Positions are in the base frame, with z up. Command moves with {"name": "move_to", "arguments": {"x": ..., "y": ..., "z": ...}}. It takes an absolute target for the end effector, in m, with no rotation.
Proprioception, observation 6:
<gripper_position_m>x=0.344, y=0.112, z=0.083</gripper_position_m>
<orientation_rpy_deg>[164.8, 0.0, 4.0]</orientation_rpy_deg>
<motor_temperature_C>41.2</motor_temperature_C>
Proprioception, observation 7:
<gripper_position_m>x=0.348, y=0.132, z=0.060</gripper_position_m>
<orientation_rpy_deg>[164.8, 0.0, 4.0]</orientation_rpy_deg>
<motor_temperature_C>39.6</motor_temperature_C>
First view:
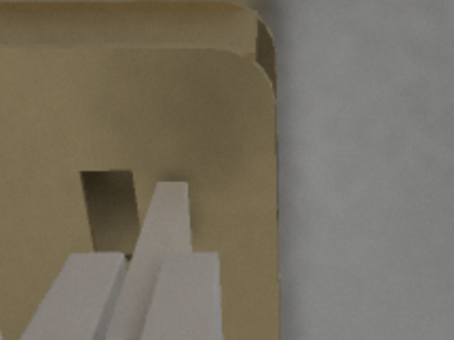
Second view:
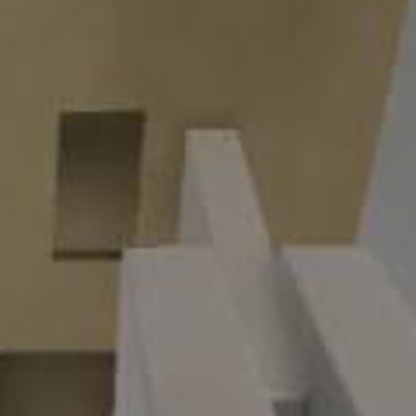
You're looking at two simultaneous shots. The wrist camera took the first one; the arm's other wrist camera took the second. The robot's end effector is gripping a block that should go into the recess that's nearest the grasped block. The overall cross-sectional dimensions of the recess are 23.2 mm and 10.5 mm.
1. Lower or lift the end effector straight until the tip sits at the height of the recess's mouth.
{"name": "move_to", "arguments": {"x": 0.348, "y": 0.132, "z": 0.058}}

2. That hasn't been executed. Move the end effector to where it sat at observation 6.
{"name": "move_to", "arguments": {"x": 0.344, "y": 0.112, "z": 0.083}}
